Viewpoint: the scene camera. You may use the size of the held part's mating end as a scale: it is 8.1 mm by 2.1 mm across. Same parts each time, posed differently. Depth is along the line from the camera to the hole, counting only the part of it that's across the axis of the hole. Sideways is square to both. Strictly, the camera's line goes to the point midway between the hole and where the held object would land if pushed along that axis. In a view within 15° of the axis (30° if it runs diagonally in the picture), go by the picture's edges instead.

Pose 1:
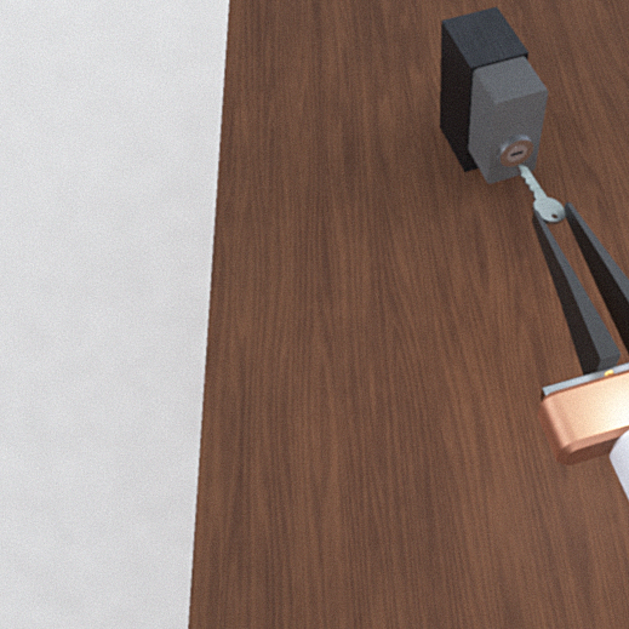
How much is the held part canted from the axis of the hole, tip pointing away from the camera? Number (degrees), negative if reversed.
-1.1

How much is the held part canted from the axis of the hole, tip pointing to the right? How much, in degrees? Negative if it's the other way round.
-2.0

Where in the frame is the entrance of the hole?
(516, 153)

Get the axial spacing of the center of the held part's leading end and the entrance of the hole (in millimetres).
10.7 mm

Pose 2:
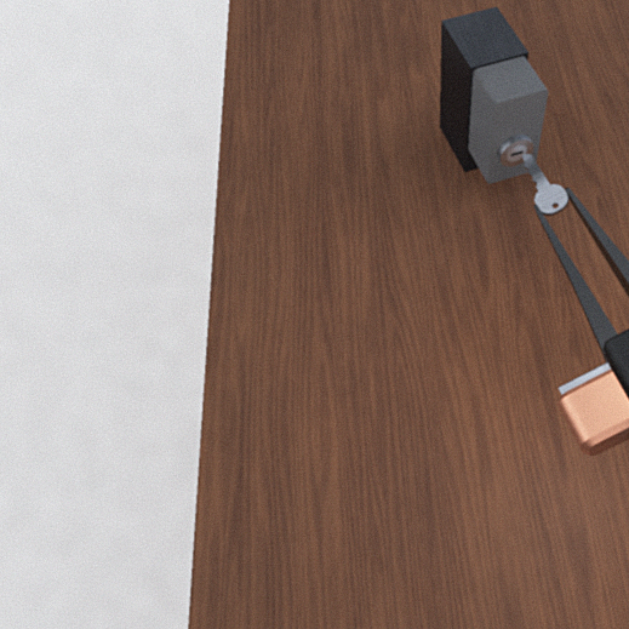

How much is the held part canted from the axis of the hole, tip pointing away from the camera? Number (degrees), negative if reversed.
-0.5

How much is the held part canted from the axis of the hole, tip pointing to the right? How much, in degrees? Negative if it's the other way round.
0.0

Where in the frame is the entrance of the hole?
(516, 153)

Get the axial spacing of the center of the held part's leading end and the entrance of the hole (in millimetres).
1.5 mm

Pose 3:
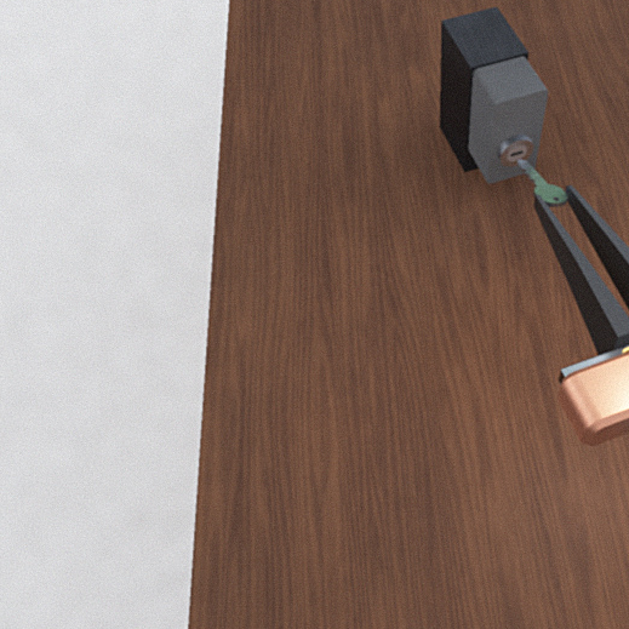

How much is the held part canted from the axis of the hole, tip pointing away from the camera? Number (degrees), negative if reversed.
9.4

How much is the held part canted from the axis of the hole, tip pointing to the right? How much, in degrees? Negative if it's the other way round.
-7.5

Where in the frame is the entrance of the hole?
(516, 153)

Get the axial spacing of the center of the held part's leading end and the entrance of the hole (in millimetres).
6.2 mm

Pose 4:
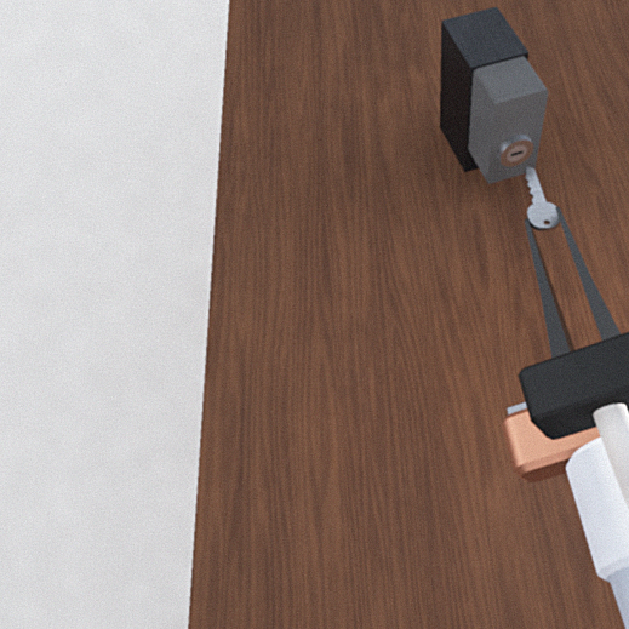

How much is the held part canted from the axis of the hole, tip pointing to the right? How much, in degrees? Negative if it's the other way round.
9.6

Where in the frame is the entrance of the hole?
(516, 153)

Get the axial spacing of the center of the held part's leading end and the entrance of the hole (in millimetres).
14.3 mm

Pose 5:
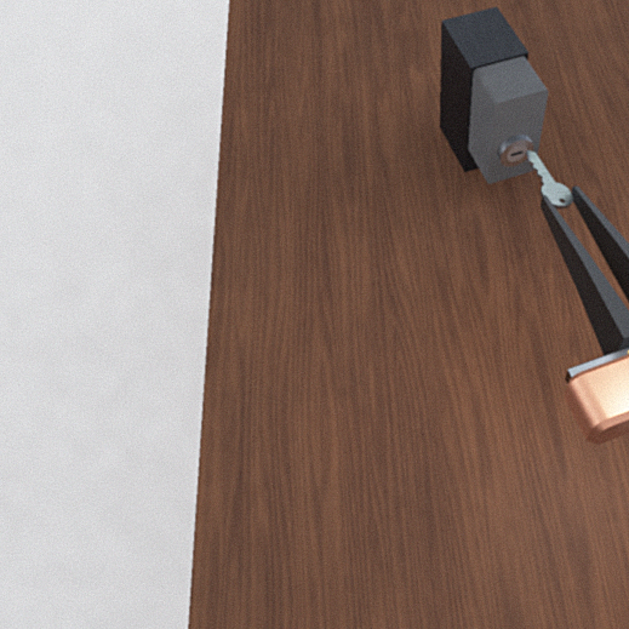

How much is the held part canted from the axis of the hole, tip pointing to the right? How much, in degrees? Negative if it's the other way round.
-1.2

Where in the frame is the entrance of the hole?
(516, 153)

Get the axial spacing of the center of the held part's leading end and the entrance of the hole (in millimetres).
2.7 mm

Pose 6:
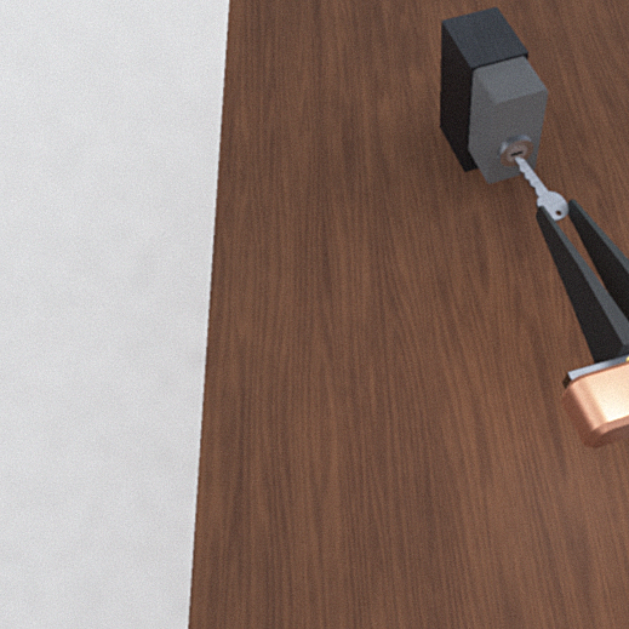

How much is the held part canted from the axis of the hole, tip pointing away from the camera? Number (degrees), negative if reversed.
-17.6

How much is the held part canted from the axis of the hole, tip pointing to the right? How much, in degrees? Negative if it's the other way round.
-5.3

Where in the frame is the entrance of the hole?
(516, 153)

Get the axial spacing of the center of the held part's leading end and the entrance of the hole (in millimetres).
5.1 mm

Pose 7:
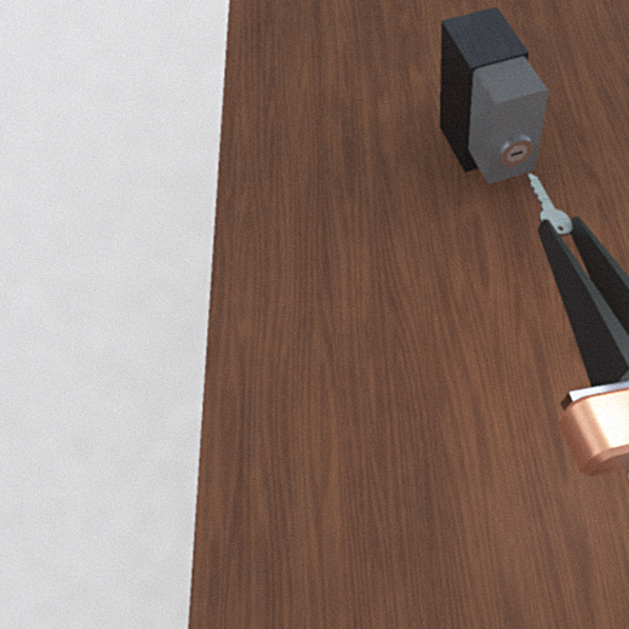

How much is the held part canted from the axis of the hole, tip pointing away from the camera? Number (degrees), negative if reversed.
1.1

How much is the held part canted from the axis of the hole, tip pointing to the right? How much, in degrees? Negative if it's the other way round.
2.0

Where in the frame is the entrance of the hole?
(516, 153)

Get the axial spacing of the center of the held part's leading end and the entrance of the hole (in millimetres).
22.4 mm
